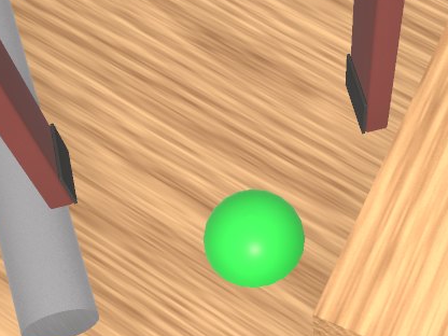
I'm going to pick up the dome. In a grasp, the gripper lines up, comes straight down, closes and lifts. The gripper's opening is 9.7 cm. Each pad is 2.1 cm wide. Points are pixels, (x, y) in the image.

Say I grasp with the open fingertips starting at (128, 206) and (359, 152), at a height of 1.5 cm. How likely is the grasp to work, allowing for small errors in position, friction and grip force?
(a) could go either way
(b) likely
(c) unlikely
c
